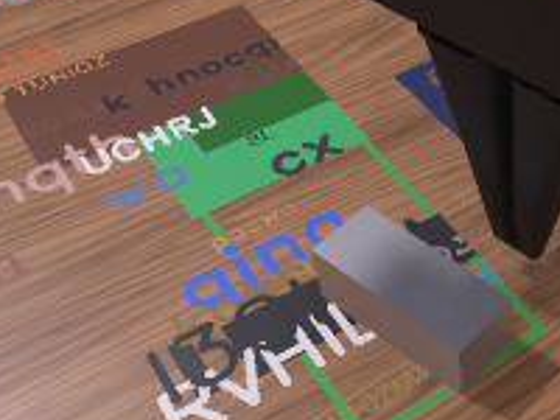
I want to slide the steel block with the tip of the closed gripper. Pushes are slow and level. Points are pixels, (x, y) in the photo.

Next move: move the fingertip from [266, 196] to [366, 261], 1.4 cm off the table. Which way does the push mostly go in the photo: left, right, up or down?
right

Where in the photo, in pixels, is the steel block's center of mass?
[412, 297]

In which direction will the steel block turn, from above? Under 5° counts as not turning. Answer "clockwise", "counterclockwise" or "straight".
straight
